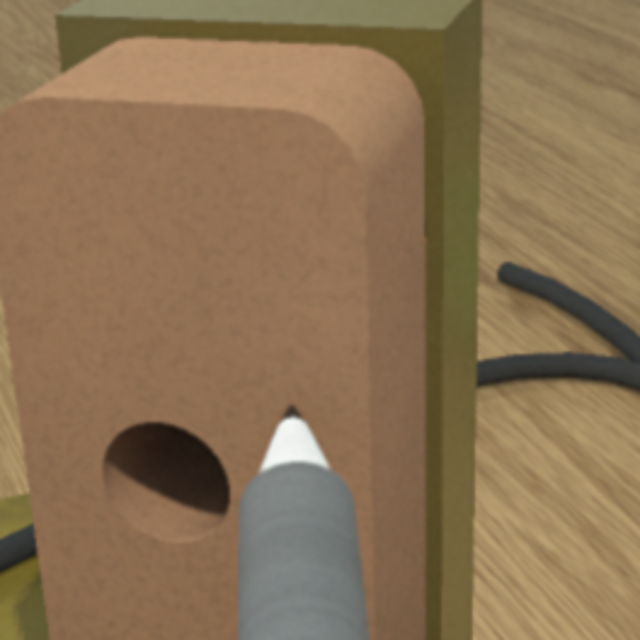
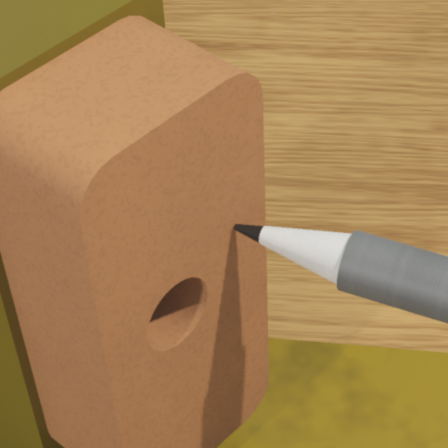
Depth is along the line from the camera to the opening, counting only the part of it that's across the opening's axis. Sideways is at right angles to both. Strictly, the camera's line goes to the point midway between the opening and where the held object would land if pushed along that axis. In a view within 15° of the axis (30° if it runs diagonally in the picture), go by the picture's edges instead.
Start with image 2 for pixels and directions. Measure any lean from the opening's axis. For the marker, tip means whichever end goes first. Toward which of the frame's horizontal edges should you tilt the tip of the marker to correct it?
Toward the top edge
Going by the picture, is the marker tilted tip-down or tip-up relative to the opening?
tip-down
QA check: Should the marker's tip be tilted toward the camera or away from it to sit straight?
The tip should be tilted 11° away from the camera.
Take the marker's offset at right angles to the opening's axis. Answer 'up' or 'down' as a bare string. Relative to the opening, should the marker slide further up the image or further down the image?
down
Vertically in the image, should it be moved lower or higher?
Lower
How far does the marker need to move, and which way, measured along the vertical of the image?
22.9 mm toward the bottom
